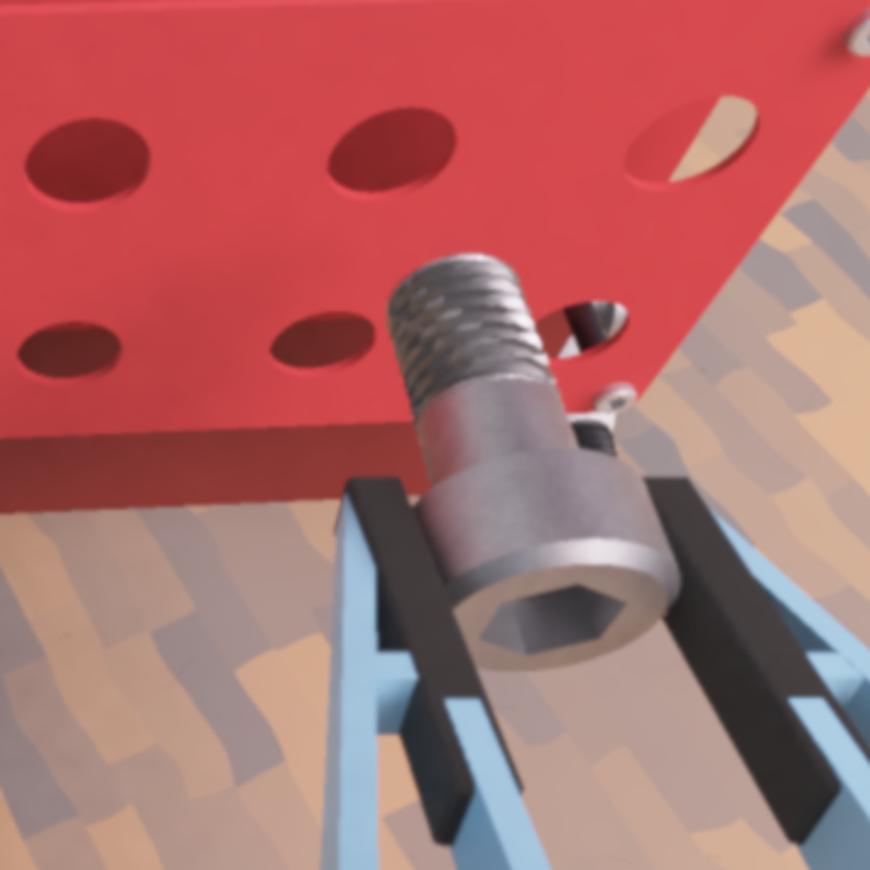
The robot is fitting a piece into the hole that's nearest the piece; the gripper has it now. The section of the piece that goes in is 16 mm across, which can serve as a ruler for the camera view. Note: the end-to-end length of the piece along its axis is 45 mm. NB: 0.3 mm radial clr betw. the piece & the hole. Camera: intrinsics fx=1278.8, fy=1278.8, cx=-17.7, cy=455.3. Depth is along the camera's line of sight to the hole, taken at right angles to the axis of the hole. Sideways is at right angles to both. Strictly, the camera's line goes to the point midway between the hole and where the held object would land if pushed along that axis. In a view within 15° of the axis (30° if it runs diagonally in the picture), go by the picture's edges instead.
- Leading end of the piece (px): (449, 296)
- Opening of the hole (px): (391, 156)
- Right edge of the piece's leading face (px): (511, 277)
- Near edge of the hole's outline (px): (377, 113)
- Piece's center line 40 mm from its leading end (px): (537, 577)
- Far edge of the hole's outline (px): (404, 195)
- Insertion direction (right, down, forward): [-0.05, -0.84, 0.55]
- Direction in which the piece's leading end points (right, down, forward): [0.00, -0.80, 0.61]
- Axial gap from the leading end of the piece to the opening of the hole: 23.4 mm
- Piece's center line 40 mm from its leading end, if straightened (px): (545, 591)
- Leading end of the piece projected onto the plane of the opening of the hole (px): (405, 160)
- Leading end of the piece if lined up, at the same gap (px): (435, 293)
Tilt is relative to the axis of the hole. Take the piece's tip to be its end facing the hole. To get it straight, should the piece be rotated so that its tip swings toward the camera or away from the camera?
Toward the camera
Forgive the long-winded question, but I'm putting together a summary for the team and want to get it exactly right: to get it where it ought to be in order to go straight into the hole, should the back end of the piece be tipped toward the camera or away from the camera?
Away
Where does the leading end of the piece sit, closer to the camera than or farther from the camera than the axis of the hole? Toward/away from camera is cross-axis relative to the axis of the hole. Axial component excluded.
Farther
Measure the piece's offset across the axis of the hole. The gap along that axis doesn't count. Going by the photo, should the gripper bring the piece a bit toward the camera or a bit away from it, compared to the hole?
A bit toward the camera, 1.7 mm.
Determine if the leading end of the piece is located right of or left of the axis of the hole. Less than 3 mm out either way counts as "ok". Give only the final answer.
ok
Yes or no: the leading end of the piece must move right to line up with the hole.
No
